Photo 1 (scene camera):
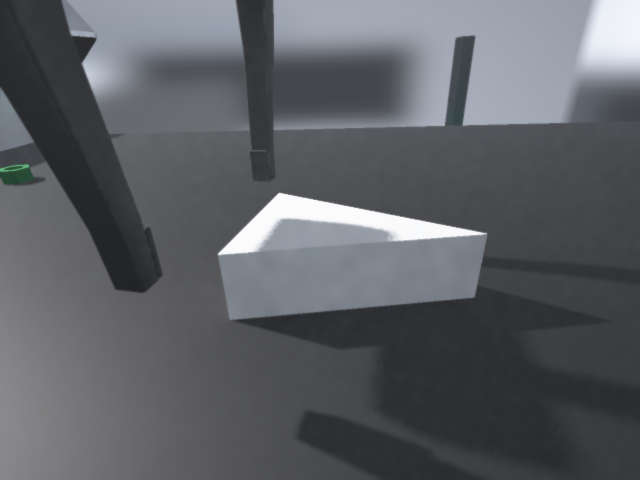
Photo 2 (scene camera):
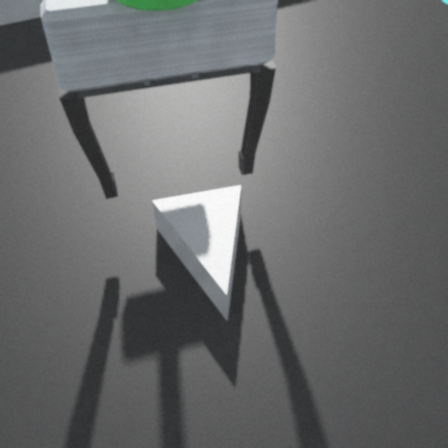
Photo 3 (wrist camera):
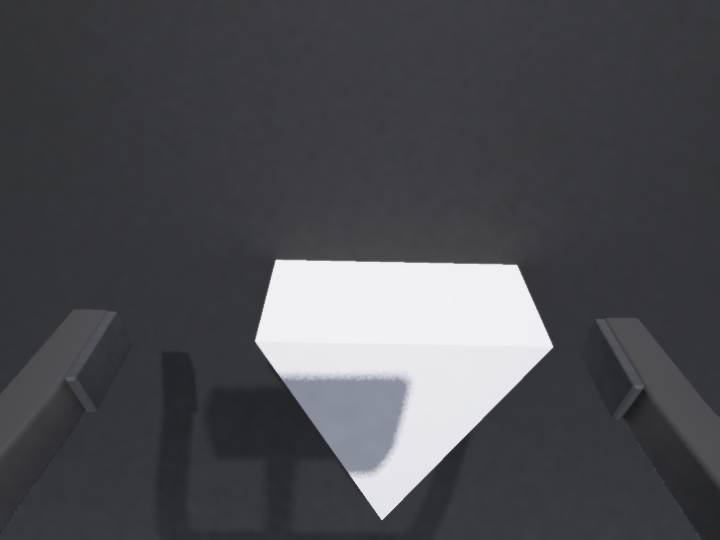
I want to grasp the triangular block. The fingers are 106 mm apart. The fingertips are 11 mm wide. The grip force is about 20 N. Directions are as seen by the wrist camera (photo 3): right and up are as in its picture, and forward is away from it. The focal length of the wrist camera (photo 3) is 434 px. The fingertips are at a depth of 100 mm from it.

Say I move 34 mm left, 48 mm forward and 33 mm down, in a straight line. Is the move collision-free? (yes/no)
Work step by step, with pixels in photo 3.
Path of the gripper's tip: [356, 331] to [256, 407]
Height above the table: 40 mm to 23 mm
After 25 mm, a finger hits the triangular block at [516, 357].
Answer: no

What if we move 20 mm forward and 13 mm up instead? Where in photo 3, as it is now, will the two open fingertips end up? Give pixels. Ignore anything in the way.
[164, 272] and [548, 278]

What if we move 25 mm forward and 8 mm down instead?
[173, 343] and [540, 349]
